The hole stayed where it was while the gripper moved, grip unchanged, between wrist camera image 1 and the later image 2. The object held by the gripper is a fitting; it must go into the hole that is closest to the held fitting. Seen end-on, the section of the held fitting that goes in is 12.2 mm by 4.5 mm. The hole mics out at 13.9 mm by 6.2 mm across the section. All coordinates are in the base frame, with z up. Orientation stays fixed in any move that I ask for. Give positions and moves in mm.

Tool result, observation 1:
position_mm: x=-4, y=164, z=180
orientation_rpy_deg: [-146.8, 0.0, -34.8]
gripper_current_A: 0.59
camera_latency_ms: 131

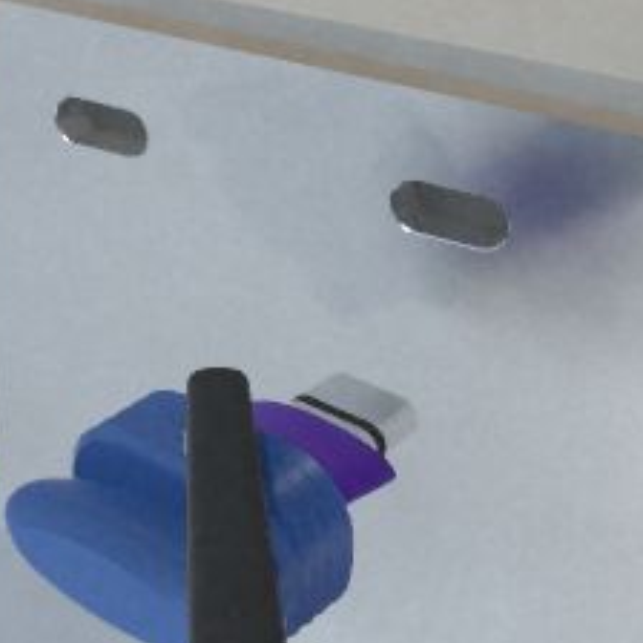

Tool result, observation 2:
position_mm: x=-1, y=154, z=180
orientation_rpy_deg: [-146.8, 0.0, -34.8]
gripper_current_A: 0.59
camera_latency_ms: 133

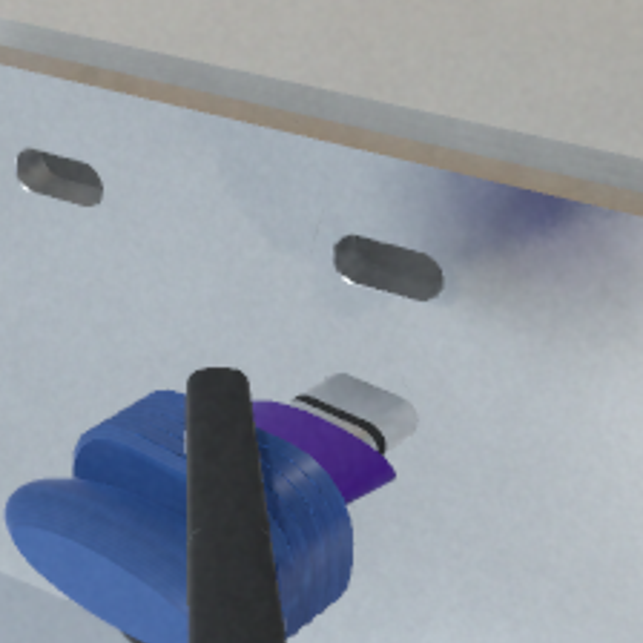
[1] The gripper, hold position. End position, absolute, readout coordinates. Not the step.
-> x=-1, y=154, z=180
